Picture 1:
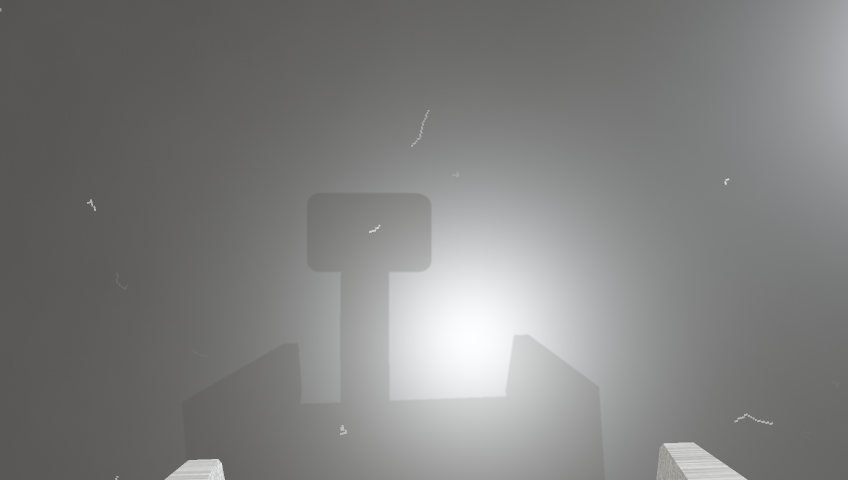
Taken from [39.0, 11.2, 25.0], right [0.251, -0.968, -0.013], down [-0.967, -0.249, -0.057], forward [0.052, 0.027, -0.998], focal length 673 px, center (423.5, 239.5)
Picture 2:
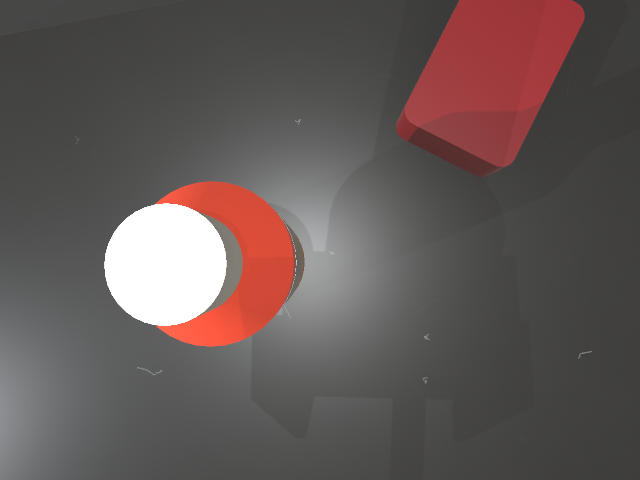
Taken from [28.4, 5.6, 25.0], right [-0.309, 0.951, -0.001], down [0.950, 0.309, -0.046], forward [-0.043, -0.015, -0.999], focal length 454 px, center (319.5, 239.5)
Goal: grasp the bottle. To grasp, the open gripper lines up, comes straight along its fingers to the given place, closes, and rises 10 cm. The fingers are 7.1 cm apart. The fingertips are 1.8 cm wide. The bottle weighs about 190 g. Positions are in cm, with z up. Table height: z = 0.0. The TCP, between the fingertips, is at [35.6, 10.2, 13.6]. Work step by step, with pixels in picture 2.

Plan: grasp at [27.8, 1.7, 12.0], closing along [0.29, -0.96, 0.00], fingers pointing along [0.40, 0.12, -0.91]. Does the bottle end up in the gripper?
Open fingertips: [75, 198] and [322, 204]
Their height above the table: 12.0 cm
Way in: clear.
The fingers overlap it by 0.9 cm from their tips.
They meet a corner or a slope.
That's too steep for friction to hold.
Answer: No
